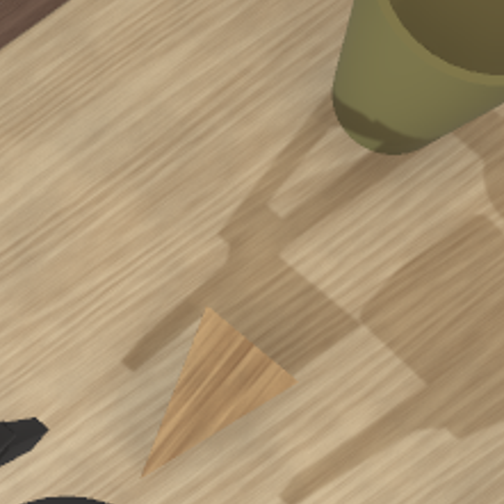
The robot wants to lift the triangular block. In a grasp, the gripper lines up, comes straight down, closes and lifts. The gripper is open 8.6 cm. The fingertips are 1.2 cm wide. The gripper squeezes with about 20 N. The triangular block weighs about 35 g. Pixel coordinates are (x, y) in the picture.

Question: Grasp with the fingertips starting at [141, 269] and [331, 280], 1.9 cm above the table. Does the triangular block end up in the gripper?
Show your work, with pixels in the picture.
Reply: Way in: clear.
Between the pads: nothing. They close 1.0 cm to the side of it.
Answer: No.
